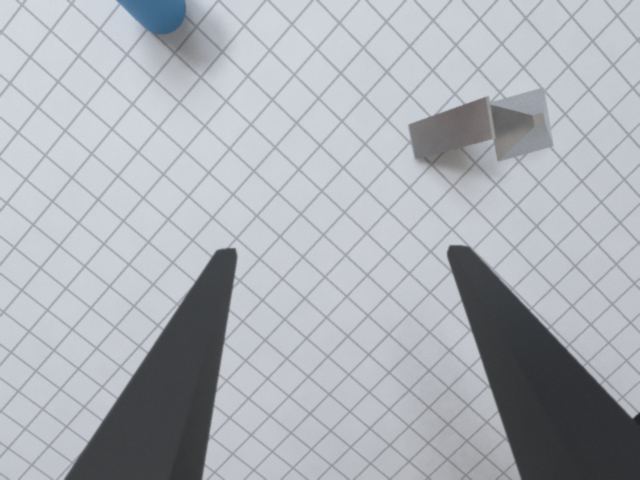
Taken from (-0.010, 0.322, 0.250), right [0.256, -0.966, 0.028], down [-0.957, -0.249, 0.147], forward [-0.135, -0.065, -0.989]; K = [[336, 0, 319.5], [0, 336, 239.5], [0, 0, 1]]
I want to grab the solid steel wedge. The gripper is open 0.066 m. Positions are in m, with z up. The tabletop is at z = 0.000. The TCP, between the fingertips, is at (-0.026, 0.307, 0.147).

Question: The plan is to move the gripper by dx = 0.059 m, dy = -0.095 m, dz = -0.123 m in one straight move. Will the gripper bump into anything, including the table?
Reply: No.

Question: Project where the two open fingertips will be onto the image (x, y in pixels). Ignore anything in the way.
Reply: (436, 168) and (534, 168)

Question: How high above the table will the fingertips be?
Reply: 0.024 m

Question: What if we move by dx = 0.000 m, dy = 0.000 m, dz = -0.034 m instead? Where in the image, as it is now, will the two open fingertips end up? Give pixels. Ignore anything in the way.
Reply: (254, 236) and (414, 234)

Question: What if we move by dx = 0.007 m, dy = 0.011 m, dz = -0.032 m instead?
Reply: (231, 214) and (396, 212)

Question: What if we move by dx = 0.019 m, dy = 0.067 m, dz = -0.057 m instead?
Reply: (127, 152) and (273, 151)

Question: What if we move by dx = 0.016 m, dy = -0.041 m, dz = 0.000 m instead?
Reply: (377, 236) and (585, 233)
